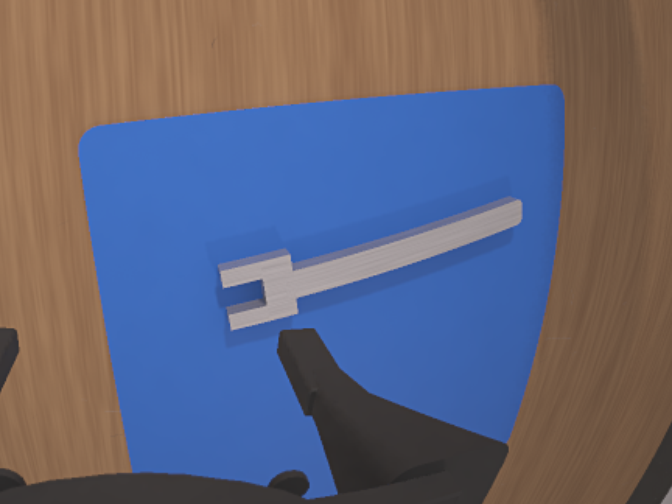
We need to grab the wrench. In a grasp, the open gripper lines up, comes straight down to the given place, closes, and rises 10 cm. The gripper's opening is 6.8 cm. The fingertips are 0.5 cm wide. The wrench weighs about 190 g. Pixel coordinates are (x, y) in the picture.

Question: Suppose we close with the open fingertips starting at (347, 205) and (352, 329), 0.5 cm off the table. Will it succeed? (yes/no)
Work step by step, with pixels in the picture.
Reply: Way in: clear.
The fingers overlap it by 0.3 cm from their tips.
Width at the pads: 1.4 cm
Once gripped, the pads press on it head-on.
Weight: about 190 g
Center of mass: (377, 257), 1.5 cm horizontally from the middle of where it's gripped
The pads can hold that.
Answer: yes
